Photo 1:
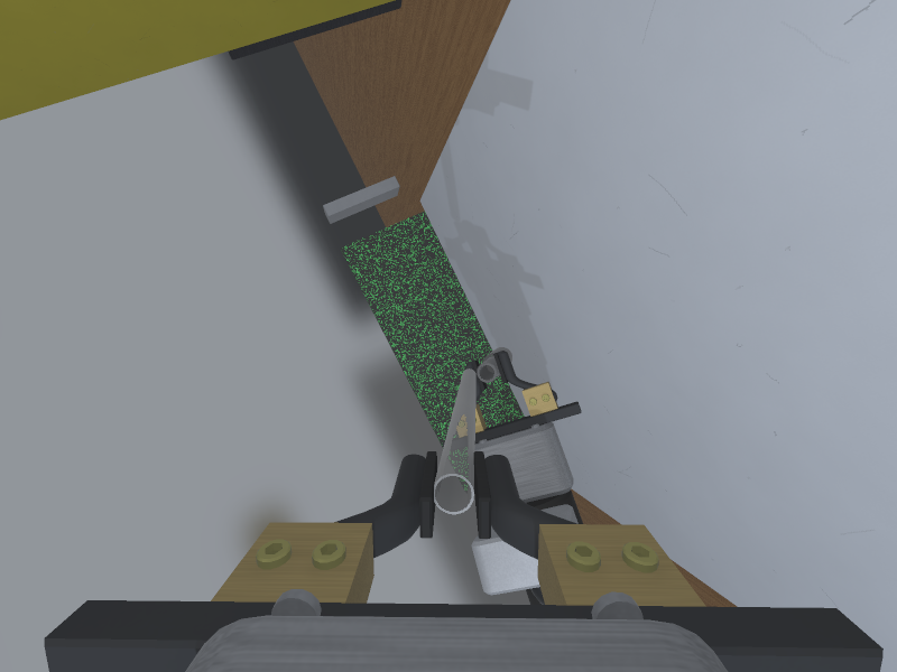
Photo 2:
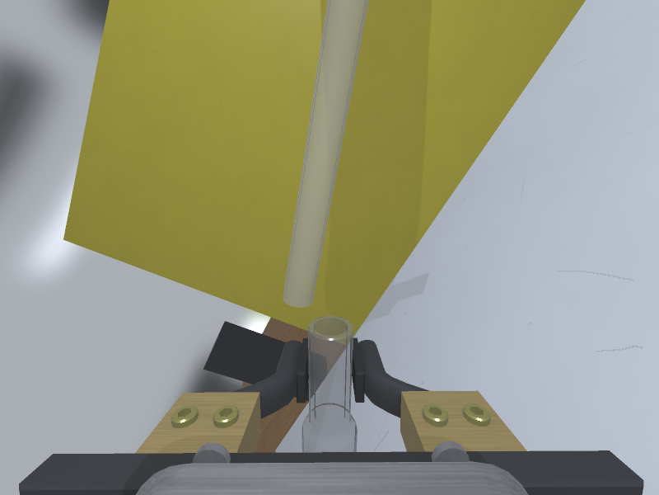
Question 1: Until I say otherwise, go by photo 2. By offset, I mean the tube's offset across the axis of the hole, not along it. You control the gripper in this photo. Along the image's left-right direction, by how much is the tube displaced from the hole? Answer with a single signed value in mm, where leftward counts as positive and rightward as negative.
+9 mm
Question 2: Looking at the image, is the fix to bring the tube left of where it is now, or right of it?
The fix is to bring it right.
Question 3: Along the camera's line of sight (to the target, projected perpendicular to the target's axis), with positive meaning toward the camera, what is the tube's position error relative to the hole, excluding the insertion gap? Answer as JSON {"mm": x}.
{"mm": -3}
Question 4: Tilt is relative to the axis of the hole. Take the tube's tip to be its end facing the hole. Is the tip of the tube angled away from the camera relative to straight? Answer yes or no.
yes
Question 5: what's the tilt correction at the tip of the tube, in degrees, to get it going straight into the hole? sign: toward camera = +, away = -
+3.4°
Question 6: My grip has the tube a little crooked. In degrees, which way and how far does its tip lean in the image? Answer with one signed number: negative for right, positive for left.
9.8°
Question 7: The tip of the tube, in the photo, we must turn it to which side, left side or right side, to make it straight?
right
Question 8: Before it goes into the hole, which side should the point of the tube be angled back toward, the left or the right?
It should be angled back toward the right.
